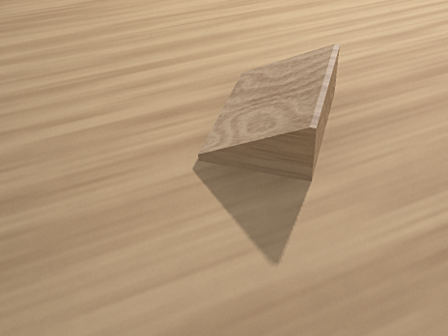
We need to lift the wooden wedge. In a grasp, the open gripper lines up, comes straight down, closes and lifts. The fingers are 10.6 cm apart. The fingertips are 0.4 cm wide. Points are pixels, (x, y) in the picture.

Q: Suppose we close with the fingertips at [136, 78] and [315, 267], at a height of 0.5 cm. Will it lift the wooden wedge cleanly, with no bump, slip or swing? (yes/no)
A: no
